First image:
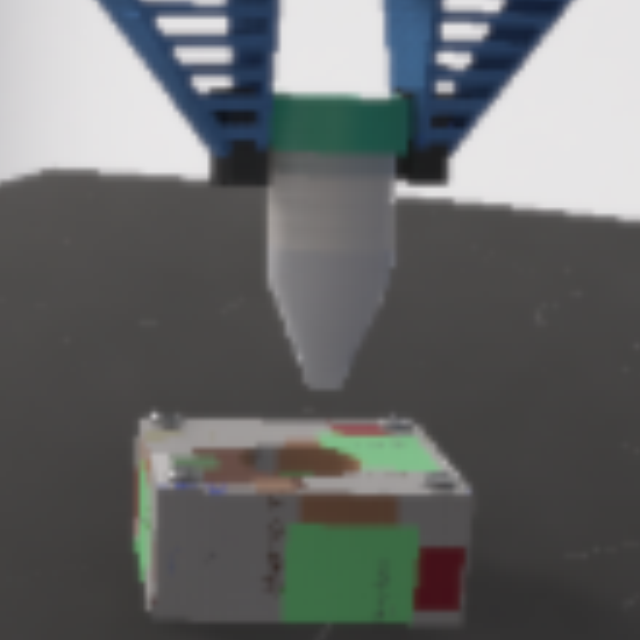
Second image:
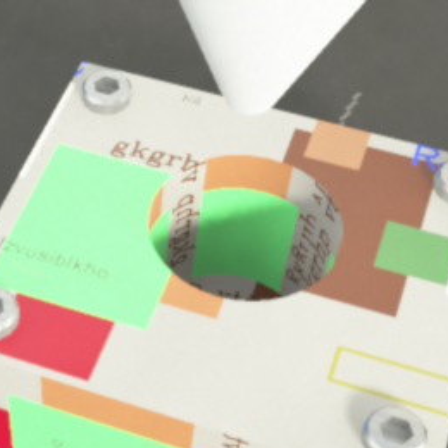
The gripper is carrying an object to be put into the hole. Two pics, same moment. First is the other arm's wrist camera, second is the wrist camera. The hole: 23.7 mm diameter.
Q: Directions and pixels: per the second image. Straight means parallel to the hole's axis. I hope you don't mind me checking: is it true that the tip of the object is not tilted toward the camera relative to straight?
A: Yes
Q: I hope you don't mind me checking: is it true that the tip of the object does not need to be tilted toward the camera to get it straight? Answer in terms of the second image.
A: No
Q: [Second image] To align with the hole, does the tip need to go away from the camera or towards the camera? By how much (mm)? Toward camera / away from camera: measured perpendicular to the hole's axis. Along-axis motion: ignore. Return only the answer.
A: 5.2 mm towards
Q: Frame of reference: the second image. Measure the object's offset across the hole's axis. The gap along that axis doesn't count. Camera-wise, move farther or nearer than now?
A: Nearer
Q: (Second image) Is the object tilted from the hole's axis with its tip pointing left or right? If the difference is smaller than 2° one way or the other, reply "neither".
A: neither
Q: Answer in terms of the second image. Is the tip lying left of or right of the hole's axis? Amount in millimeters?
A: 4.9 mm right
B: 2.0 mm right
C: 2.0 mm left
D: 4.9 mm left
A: C
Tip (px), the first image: (323, 387)
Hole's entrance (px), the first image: (300, 460)
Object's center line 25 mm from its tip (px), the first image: (329, 252)
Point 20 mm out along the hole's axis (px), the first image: (306, 356)
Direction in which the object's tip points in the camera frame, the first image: [0.00, 0.96, 0.30]
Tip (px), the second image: (249, 96)
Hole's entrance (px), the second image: (244, 224)
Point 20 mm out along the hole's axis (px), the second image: (268, 97)
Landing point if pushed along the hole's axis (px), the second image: (233, 191)
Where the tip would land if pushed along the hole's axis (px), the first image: (318, 467)
